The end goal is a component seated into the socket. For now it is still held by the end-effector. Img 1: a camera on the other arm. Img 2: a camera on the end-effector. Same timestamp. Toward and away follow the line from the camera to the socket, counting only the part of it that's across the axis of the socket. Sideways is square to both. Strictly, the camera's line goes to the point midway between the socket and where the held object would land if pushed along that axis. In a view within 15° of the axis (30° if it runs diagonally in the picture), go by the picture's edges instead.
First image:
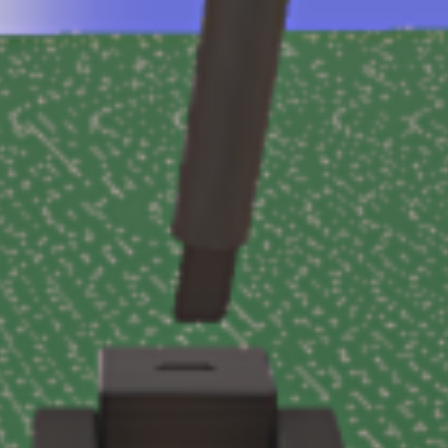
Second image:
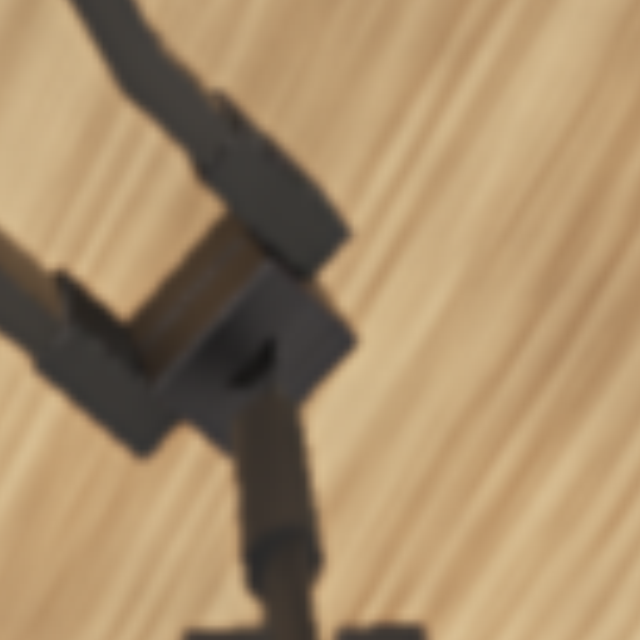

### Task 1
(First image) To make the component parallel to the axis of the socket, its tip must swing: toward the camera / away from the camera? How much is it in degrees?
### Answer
Toward, 4.9°
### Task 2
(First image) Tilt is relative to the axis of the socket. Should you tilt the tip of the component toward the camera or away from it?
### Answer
toward
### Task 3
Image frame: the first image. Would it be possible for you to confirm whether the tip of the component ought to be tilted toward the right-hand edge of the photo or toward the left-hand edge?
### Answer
It ought to be tilted toward the right-hand edge.
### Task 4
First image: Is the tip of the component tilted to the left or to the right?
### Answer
The tip is tilted to the left.
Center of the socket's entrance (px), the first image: (185,367)
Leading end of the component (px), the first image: (196,319)
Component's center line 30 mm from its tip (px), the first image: (239,47)
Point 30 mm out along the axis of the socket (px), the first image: (192,93)
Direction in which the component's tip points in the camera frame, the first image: [-0.11, 0.84, 0.52]
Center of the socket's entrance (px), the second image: (257,368)
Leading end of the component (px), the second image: (263,396)
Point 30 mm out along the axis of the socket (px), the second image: (314,471)
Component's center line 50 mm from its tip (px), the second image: (287,605)
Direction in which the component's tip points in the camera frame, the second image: [-0.01, -0.53, 0.85]
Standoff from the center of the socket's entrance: 5.3 mm
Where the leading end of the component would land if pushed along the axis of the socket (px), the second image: (254,379)
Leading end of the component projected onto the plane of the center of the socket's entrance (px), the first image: (194,365)
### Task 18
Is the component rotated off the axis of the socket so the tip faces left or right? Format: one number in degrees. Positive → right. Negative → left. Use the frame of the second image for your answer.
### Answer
7.9
